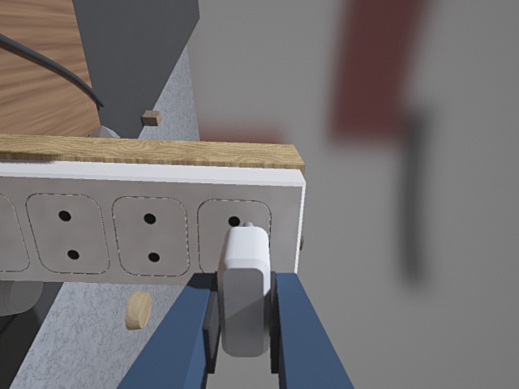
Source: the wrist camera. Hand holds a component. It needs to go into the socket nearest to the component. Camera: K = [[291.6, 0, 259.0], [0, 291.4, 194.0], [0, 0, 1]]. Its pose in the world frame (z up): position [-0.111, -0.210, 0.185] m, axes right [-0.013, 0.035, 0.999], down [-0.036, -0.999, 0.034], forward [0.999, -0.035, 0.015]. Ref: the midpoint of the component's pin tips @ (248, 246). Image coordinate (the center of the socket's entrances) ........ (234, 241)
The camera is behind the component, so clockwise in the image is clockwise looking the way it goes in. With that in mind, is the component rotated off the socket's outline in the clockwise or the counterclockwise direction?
It's rotated off in the counterclockwise direction.
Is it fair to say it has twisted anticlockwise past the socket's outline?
Yes
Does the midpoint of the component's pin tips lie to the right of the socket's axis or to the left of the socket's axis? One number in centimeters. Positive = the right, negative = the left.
0.64
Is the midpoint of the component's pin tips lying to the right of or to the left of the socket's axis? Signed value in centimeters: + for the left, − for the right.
-0.64
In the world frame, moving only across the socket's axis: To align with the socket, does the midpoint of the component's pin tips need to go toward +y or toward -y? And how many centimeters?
-y, 0.04 cm
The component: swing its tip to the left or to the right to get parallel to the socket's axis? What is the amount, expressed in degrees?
0 deg
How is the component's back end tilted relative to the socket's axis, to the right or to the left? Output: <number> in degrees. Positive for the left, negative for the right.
0
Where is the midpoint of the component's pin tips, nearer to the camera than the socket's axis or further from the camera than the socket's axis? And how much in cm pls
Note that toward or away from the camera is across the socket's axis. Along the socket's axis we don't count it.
Nearer, 0.09 cm
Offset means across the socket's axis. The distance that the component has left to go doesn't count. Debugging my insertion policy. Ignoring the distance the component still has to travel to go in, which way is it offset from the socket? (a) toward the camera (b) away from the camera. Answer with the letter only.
a
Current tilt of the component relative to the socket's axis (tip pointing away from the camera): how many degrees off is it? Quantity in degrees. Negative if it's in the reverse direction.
0
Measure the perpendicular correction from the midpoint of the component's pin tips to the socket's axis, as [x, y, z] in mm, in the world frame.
[0.1, -0.4, -6.4]
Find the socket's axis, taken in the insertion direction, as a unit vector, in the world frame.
[0.95, 0.32, 0.00]
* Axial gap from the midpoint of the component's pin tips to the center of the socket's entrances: 0.43 cm
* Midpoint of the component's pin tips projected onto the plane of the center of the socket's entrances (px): (248, 240)
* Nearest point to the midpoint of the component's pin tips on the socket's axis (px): (233, 246)
